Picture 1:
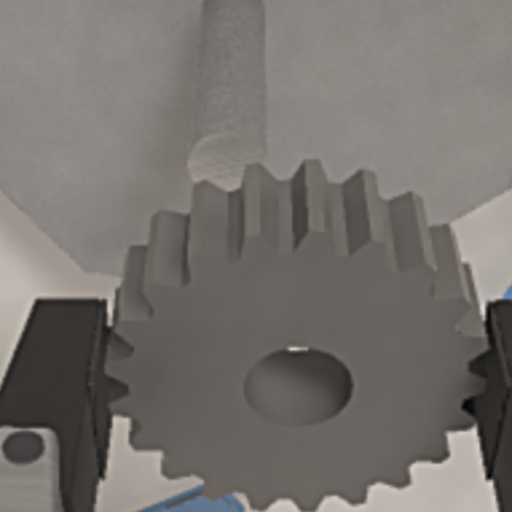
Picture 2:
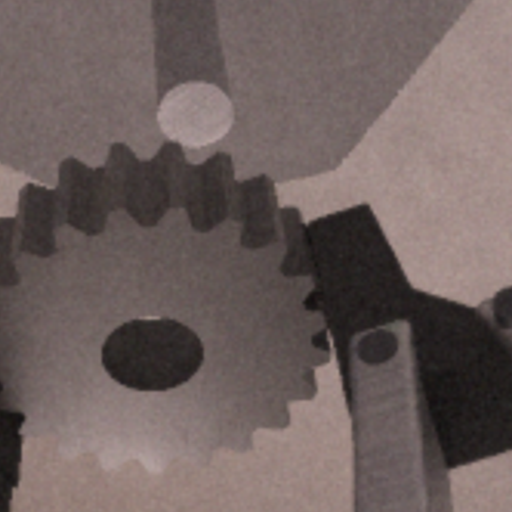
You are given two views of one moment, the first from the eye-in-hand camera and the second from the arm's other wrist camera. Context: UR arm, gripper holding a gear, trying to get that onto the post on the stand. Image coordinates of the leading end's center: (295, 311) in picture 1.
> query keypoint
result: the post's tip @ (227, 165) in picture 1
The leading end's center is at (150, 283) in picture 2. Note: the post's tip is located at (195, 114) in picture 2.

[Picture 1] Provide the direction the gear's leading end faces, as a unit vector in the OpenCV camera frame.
[0.01, -0.62, 0.78]
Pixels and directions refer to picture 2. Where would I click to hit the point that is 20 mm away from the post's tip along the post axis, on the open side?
(203, 183)
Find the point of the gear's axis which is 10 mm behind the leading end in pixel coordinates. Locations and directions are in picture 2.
(151, 331)
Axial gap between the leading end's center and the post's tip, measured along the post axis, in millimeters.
37.4 mm
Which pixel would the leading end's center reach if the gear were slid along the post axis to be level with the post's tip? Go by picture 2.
(145, 140)
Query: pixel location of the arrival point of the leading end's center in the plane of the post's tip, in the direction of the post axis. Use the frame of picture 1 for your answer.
(288, 158)
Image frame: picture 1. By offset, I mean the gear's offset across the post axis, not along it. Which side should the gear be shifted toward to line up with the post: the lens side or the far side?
the far side
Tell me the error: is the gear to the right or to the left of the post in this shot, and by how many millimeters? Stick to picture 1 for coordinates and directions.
To the right, 9.7 millimeters
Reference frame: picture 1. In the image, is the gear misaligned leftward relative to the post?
No
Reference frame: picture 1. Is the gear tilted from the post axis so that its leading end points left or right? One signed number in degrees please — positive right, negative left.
-0.1
